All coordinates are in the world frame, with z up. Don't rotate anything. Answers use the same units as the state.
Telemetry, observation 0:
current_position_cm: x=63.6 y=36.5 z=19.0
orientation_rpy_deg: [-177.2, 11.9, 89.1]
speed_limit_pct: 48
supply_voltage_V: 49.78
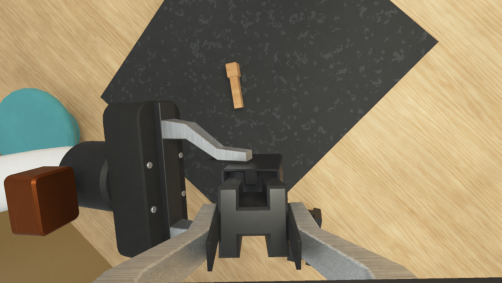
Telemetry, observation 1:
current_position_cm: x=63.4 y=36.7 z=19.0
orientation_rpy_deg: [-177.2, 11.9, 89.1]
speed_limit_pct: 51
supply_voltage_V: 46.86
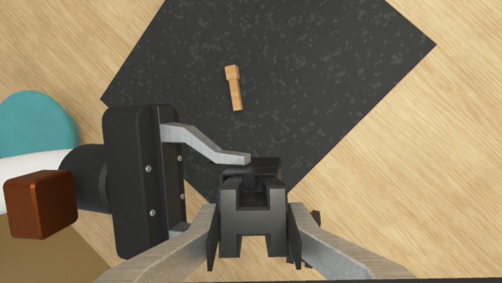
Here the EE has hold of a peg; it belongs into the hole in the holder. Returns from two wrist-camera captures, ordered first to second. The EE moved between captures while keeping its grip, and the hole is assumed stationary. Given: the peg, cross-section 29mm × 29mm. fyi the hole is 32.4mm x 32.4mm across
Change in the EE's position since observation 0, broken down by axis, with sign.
x=-0.2 y=0.2 z=0.0
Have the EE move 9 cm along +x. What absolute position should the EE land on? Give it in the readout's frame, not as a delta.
x=72.4 y=36.7 z=19.0
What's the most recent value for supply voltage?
46.86 V
